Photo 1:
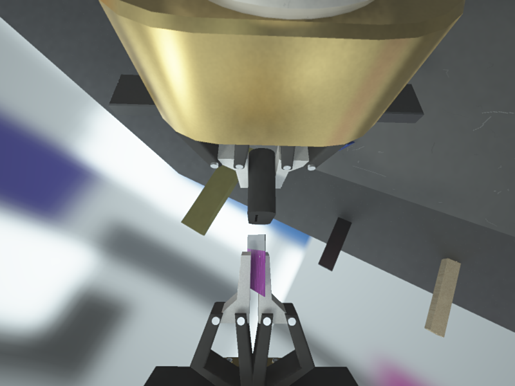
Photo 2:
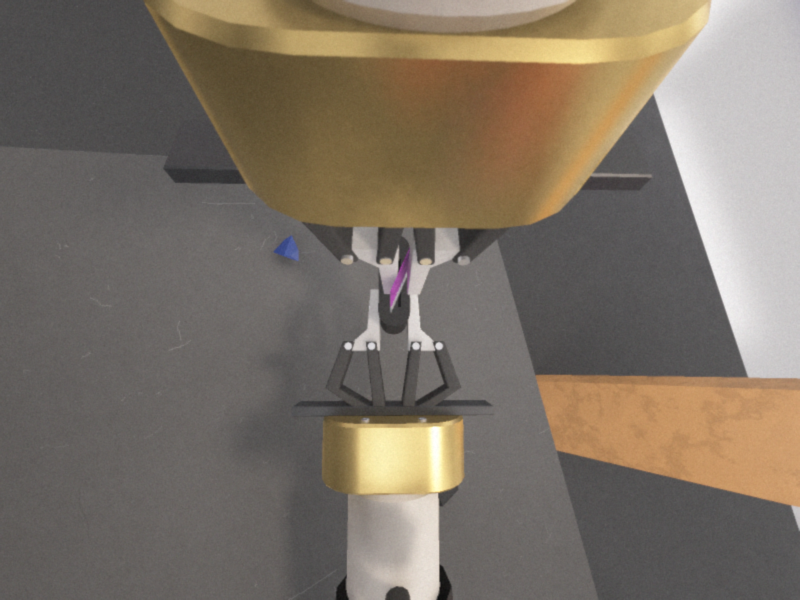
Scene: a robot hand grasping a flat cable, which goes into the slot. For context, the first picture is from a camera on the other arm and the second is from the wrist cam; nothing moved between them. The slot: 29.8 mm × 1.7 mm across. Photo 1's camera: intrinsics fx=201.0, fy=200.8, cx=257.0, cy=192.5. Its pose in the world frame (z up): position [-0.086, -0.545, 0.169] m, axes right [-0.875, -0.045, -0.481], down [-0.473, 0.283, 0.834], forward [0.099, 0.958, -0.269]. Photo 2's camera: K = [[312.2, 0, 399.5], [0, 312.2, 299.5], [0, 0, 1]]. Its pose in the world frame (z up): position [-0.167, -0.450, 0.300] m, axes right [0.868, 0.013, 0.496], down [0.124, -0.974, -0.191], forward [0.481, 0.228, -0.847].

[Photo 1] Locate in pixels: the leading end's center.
(255, 234)

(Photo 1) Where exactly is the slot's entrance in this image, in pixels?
(256, 218)

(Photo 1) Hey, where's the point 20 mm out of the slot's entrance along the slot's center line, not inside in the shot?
(256, 246)

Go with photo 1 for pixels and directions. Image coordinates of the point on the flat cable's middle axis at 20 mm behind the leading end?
(255, 265)

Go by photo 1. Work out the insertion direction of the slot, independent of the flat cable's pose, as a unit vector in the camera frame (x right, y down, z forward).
[0.01, -0.96, 0.30]

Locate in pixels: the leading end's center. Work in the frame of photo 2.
(400, 288)

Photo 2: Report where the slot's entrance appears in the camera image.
(399, 282)

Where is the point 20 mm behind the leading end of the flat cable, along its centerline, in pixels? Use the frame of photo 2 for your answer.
(402, 275)

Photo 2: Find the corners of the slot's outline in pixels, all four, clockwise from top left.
(397, 258), (400, 258), (400, 307), (397, 307)

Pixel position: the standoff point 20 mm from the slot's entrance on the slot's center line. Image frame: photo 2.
(400, 272)

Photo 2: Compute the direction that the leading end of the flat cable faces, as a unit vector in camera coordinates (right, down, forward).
[-0.03, 0.29, 0.96]

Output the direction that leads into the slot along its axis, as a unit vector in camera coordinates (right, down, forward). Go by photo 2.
[-0.03, 0.22, 0.98]

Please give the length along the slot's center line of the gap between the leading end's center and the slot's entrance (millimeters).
12.0

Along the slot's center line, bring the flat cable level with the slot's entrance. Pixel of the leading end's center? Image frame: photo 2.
(400, 293)

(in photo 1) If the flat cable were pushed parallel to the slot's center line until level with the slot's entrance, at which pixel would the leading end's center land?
(256, 217)

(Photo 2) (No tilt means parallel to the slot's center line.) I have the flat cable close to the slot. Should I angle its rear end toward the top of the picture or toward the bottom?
Bottom

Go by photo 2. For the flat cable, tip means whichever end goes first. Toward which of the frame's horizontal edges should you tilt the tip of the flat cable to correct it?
Toward the top edge

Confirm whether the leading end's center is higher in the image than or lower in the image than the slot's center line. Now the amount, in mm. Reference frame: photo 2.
6.9 mm lower

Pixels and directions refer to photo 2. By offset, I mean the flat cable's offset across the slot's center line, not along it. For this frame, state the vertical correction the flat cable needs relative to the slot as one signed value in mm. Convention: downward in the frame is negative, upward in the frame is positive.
+6.9 mm

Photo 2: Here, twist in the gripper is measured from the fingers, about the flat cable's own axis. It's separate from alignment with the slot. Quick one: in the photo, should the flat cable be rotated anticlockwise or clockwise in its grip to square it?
It should be rotated anticlockwise in its grip.

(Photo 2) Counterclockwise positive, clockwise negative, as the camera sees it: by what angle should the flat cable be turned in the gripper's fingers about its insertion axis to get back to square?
22.8°

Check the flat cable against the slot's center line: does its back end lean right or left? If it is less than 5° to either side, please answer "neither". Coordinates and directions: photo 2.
neither

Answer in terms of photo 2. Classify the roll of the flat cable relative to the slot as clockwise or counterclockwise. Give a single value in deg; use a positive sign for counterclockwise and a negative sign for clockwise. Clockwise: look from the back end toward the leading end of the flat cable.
-22.8

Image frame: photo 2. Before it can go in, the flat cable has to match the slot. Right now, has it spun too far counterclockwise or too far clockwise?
clockwise
